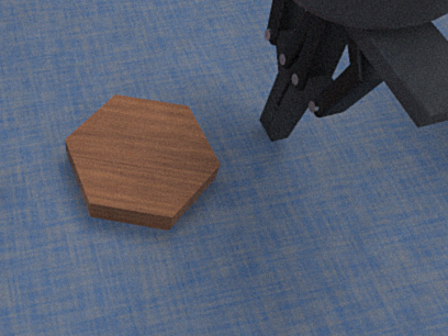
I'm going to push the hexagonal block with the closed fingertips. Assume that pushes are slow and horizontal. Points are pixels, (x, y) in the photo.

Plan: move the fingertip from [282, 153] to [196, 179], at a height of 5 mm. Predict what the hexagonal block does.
It slides, and turns clockwise by about 10° (seen from above).
